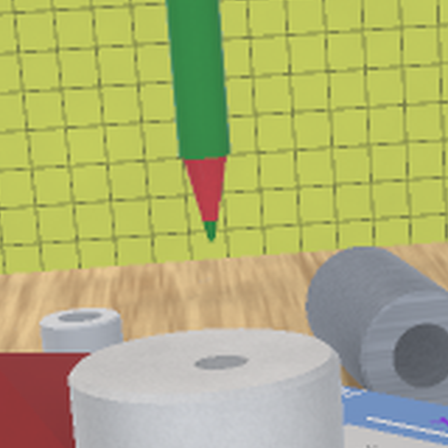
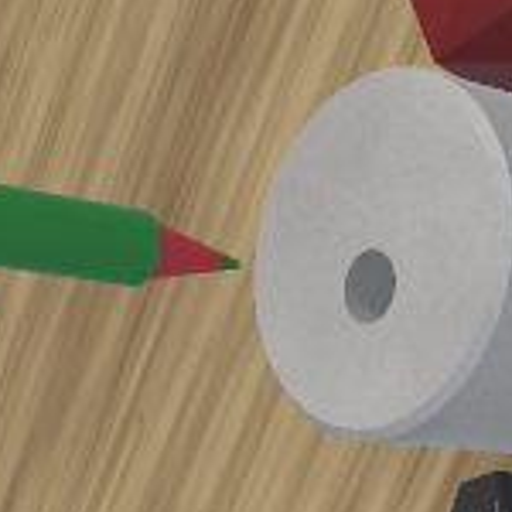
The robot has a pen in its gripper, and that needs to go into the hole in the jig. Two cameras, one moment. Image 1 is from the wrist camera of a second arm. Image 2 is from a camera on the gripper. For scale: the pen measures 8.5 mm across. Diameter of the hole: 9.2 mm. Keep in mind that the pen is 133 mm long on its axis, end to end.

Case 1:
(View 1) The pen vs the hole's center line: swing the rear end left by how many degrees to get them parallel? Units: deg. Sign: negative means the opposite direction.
0

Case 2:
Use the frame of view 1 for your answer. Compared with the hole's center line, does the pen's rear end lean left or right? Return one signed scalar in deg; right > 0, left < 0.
0

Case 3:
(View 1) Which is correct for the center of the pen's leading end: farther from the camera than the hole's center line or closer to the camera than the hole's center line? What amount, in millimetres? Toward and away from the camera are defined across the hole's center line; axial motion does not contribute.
Farther, 0.1 mm

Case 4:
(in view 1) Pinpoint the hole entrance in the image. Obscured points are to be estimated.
[221, 362]

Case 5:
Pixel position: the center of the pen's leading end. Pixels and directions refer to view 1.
[211, 241]

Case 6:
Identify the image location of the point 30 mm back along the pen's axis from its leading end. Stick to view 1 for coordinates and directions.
[196, 54]

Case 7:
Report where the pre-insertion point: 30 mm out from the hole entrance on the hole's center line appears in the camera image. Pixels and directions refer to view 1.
[206, 183]

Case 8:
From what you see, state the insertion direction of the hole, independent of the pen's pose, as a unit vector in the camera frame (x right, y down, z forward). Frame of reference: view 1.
[0.05, 0.95, 0.32]

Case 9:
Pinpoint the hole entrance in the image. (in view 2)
[369, 286]

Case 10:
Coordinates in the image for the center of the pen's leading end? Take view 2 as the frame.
[238, 265]

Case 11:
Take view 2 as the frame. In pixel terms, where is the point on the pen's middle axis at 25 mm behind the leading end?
[53, 234]

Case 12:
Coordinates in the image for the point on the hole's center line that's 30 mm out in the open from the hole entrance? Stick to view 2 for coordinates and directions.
[171, 254]

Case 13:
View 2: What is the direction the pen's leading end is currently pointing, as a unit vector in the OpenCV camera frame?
[0.77, 0.06, 0.63]

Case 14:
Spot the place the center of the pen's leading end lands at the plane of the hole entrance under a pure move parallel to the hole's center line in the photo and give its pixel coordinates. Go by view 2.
[369, 286]

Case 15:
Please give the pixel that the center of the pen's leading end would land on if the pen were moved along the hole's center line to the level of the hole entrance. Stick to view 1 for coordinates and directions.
[221, 362]
